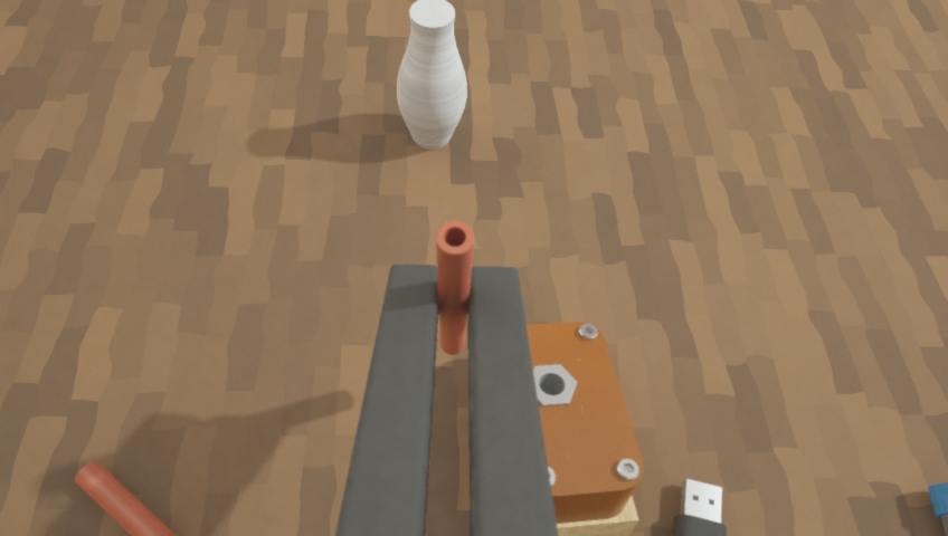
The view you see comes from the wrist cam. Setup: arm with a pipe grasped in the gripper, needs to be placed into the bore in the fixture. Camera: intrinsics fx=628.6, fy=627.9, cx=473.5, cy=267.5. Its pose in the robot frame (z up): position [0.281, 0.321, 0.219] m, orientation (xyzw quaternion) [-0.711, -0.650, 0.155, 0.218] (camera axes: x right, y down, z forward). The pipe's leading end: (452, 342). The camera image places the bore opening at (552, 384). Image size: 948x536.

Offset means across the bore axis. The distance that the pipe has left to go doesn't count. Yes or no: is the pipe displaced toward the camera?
No
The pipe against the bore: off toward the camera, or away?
away
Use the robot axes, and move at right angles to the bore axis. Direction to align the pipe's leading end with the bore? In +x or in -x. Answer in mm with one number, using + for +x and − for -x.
11.9
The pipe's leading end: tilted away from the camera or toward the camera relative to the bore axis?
away
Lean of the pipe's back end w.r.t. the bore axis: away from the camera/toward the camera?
toward
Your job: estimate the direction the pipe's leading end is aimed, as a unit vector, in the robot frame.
[-0.13, 0.04, -0.99]
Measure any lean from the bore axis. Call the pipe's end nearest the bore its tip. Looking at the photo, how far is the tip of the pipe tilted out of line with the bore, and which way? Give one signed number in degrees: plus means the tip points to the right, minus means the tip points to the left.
-2.6°
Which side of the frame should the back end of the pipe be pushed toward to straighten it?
Left
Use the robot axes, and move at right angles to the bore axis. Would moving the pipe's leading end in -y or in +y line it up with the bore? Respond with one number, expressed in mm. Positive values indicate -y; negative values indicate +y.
-31.2
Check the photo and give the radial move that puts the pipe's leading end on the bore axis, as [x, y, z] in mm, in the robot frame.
[11.9, 31.2, 2.5]
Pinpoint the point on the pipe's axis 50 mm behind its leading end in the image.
(453, 285)
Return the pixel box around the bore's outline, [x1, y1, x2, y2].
[538, 372, 565, 395]
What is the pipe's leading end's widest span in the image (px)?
25 px
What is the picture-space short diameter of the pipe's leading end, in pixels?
24 px
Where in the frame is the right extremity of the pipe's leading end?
(464, 344)
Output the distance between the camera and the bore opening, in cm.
20.7 cm
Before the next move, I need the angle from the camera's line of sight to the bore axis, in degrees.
33.7 deg
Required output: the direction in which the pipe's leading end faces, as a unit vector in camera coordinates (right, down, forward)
[-0.04, 0.39, 0.92]
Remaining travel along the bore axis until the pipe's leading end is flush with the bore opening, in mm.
9.5 mm
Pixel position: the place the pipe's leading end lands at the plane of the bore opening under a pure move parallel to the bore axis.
(451, 359)
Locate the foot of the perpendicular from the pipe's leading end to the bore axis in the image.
(556, 367)
